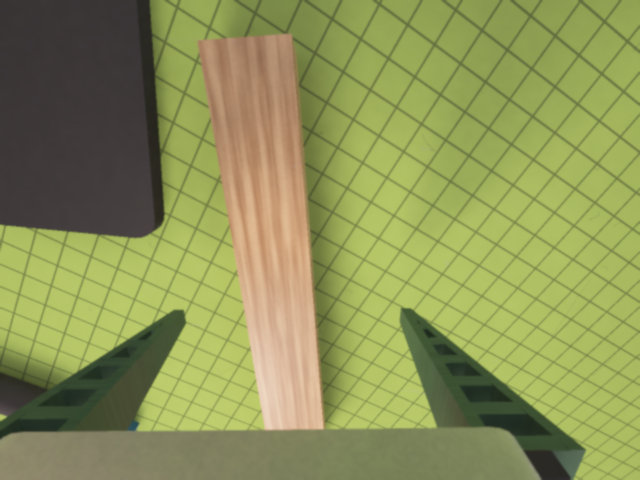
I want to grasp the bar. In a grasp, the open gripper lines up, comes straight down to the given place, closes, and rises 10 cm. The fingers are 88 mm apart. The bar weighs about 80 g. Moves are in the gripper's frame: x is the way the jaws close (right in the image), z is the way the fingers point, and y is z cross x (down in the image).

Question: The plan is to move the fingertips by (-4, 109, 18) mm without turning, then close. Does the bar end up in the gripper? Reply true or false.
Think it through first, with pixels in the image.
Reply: Open fingertips: (220, 454) and (368, 453)
Their height above the table: 6 mm
Way in: clear.
Between the pads: nothing. They close 6 mm to the side of it.
Answer: false

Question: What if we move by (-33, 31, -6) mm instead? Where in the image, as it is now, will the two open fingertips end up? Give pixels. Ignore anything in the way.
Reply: (112, 388) and (319, 386)
